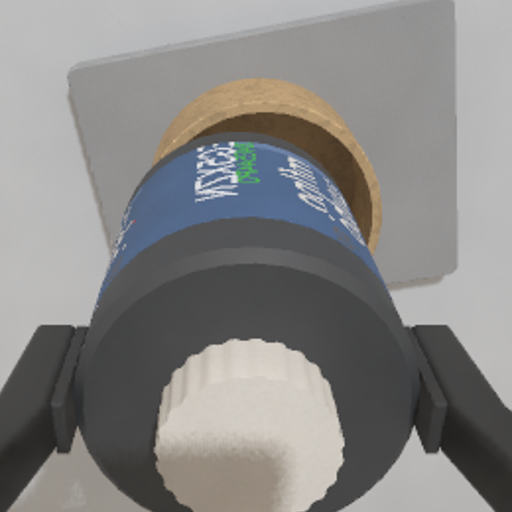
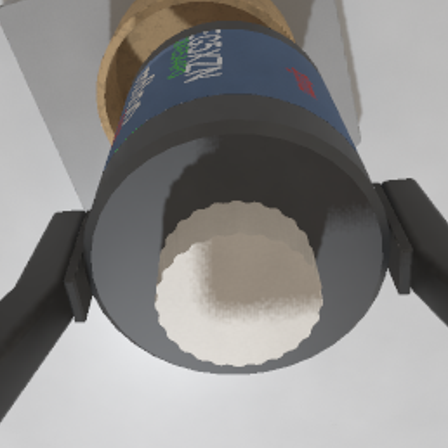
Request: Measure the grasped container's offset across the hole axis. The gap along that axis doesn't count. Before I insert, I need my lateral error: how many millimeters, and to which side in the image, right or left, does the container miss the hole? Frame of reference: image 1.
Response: 8 mm, left

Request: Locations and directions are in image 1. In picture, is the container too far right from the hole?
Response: No

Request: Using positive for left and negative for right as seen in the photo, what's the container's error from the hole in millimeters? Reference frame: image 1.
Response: +8 mm

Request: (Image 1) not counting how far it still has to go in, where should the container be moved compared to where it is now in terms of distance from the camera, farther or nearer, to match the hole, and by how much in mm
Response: farther, 2 mm
